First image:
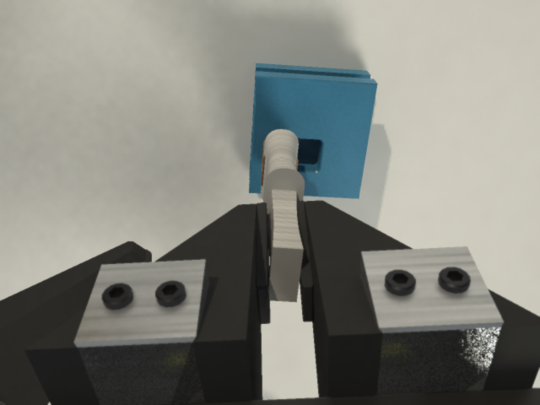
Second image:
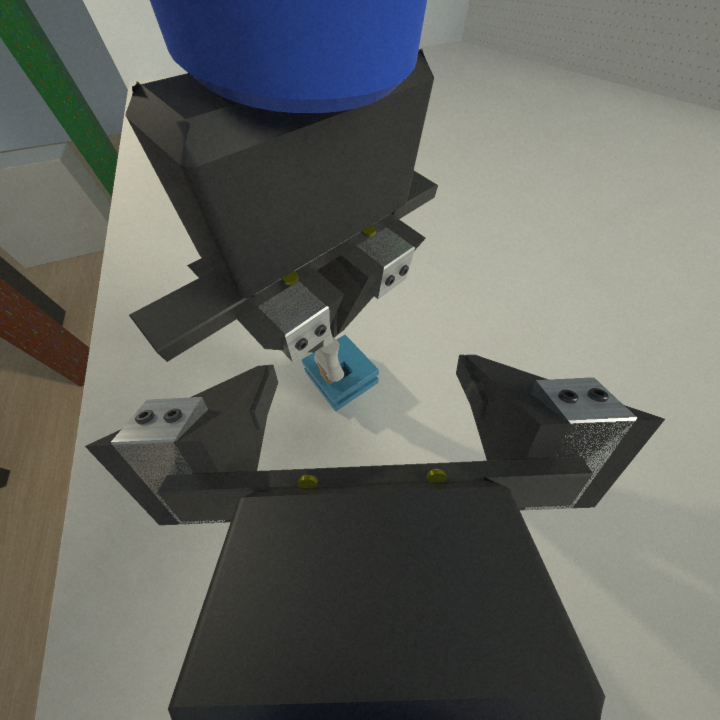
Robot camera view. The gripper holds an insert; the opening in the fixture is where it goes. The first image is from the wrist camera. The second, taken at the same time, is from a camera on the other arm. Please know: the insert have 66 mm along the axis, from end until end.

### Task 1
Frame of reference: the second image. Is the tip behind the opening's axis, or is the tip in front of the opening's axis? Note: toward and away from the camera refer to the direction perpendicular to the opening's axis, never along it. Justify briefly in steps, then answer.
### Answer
The second image: tip at (331, 375), opening at (341, 370)
The first image: tip at (278, 154), opening at (304, 155)
Let g be the gap along the axis, d the offset away from the second image's camera, and s the offset to the right in the second image
s ≈ -7.4 mm
In the second image it looks -2.5 mm out along the axis: 0.55 g + 0.83 d + 0.03 s = -2.5
In the first image it looks -2.0 mm out along the axis: 0.38 g - 0.66 d + 0.64 s = -2.0
Solving: g = 1.1 mm, d = -3.5 mm
Final answer: In front
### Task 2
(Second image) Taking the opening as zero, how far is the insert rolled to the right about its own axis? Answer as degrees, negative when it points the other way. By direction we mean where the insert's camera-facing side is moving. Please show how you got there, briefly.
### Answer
Across its tip, its midline runs from (324, 379) to (337, 371)
Matched to the opening, that would run from (324, 379) to (337, 371)
So it's rolled about 0°
Final answer: 0
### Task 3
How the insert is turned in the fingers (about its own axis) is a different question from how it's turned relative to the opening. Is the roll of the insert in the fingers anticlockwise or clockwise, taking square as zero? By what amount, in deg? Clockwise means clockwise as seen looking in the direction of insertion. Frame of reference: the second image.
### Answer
Clockwise, 8°
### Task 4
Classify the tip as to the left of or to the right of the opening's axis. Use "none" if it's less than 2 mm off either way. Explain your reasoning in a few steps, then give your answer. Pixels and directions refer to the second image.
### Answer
Tip at (331, 375), opening at (341, 370)
Gap along the axis ≈ 1.1 mm
Pushed straight in, it lands at (331, 376)
Its miss has a component of 11.5 px to the left
Scale that way ≈ 1.56 px/mm
Offset = 11.5 / 1.56 = 7.4 mm
Final answer: Left
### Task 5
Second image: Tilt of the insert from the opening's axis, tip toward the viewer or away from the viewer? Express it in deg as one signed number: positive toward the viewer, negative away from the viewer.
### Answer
-1
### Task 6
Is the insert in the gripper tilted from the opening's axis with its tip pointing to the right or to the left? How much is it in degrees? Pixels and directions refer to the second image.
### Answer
Right, 1°
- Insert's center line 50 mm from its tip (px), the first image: (282, 236)
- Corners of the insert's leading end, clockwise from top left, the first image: (264, 139), (295, 141), (292, 169), (262, 167)
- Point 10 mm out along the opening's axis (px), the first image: (307, 168)
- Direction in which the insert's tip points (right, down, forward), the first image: [-0.01, -0.45, 0.89]
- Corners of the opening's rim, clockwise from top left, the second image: (330, 369), (343, 360), (353, 371), (339, 380)
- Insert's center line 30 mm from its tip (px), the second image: (324, 347)
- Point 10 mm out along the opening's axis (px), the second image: (340, 361)
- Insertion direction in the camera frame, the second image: [0.02, 0.58, 0.82]
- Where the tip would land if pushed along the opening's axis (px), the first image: (278, 153)
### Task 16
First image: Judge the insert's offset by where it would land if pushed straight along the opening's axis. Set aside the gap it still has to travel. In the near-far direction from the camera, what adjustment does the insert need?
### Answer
Move it farther from the camera.
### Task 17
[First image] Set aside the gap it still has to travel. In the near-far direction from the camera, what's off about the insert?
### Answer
It's too near the camera.
